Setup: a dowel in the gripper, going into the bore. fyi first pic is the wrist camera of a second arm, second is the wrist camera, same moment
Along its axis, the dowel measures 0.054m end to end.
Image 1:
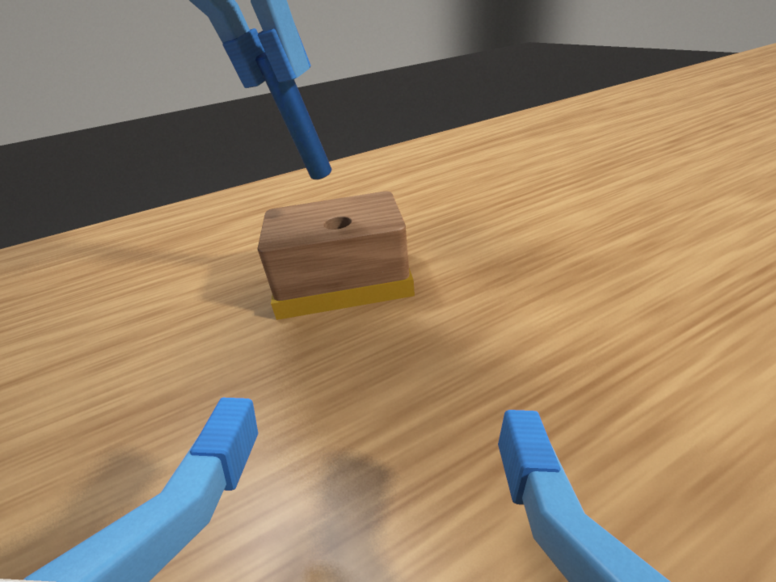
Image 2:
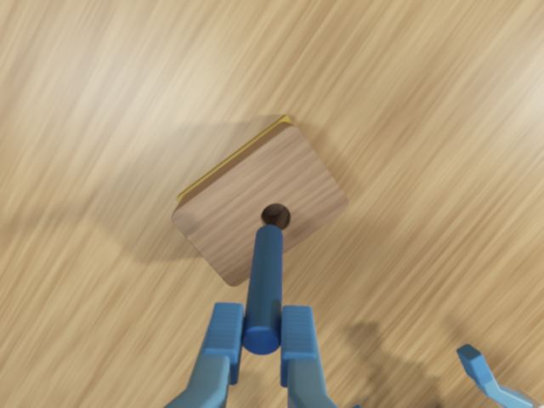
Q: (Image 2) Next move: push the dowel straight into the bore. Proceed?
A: No. Swing the dowel's back end 9° right and 10° closer to the camera, pivoting on its tip. Move the dowel 4.3 mm right and 1.8 mm farther from the camera. Then slide it straight in.
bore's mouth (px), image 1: (337, 222)
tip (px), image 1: (321, 174)
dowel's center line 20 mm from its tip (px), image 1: (303, 134)
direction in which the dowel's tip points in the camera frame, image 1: [0.28, 0.69, 0.67]
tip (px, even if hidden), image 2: (269, 235)
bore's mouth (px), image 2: (275, 218)
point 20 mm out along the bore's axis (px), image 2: (279, 233)
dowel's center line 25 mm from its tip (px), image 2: (266, 275)
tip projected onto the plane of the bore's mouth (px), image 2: (265, 216)
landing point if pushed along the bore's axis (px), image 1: (330, 220)
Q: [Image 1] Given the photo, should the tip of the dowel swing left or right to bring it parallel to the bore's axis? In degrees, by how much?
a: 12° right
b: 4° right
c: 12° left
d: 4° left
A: c
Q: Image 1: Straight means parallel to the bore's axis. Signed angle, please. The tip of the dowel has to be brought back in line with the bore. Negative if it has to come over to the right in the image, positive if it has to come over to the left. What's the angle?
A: 12°
